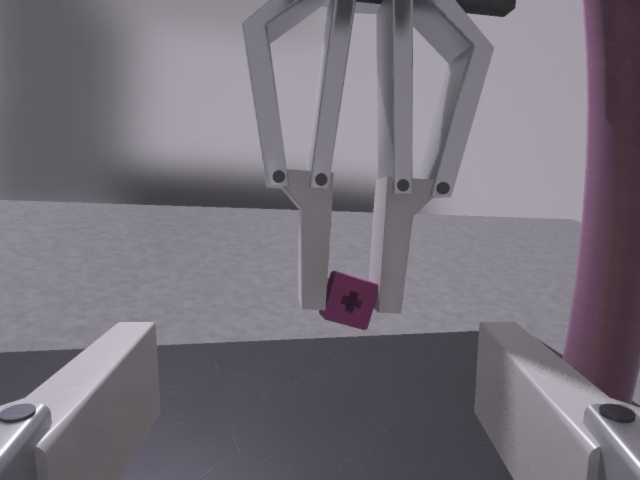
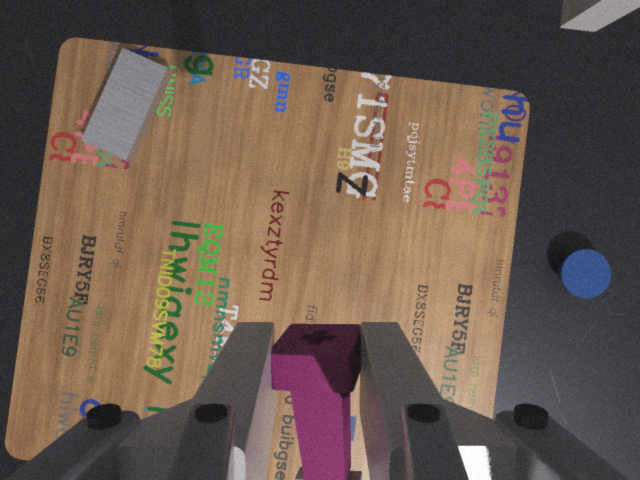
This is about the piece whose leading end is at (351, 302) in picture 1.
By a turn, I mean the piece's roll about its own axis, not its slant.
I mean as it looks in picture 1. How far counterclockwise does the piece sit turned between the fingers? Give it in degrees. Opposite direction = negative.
-13
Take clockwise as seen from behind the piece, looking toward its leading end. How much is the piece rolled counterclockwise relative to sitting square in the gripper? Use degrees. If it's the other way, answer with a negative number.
13
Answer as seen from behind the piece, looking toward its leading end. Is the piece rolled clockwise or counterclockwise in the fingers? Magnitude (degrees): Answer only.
Counterclockwise, 13°
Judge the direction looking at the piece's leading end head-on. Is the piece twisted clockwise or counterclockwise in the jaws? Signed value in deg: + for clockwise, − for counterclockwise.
13
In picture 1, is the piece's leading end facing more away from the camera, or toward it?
Toward
